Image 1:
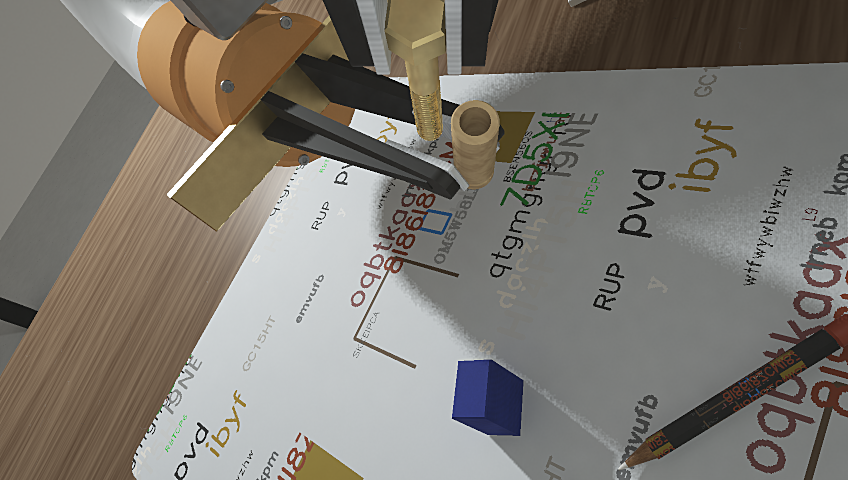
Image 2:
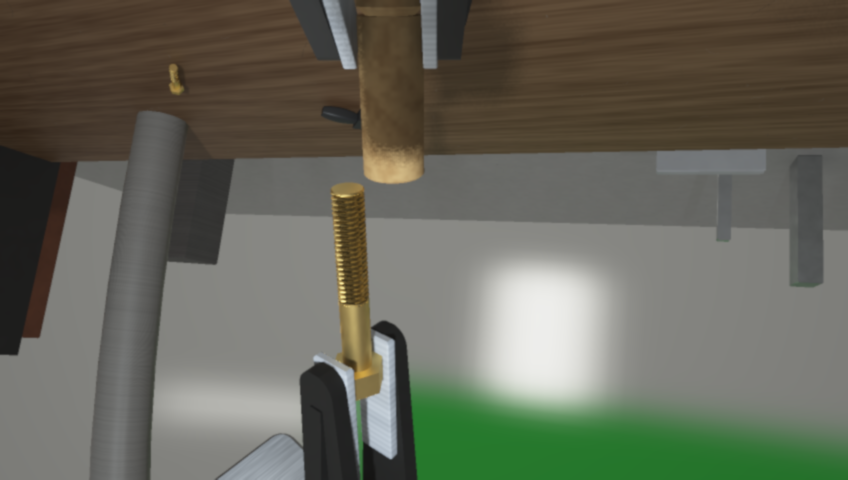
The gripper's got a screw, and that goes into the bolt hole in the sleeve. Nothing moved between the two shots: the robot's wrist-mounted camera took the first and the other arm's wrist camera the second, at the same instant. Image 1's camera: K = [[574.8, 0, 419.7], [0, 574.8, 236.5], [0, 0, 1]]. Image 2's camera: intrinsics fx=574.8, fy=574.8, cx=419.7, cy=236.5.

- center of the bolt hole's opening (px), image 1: (475, 121)
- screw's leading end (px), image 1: (429, 129)
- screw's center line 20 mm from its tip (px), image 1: (424, 87)
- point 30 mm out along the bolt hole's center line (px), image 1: (476, 46)
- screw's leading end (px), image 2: (347, 188)
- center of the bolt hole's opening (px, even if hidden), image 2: (394, 174)
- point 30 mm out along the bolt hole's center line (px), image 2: (397, 315)
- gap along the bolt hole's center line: 0 mm
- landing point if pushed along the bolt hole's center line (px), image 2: (347, 186)
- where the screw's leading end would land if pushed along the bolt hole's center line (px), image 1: (430, 129)
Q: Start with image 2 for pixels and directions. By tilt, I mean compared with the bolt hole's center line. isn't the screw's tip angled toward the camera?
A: yes
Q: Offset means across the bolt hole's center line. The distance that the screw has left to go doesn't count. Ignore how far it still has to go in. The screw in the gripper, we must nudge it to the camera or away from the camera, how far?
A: Away from the camera, 6 mm.
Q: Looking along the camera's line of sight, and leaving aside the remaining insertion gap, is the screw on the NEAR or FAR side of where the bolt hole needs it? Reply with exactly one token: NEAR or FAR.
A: NEAR
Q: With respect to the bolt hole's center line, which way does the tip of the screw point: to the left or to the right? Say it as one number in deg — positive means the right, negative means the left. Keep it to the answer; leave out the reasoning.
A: 0
